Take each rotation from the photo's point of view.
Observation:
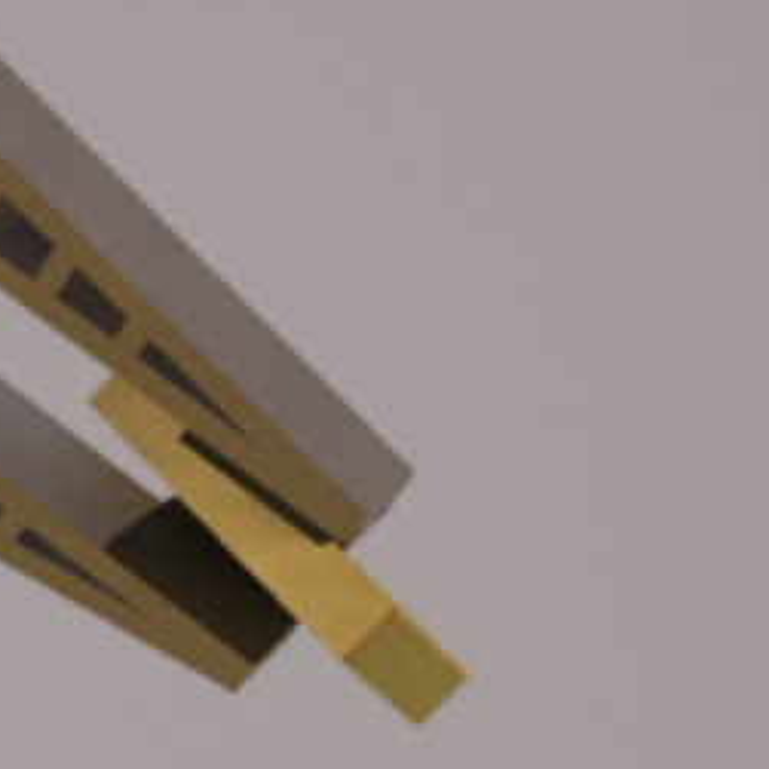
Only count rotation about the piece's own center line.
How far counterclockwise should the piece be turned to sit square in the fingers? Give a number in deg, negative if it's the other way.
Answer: 20
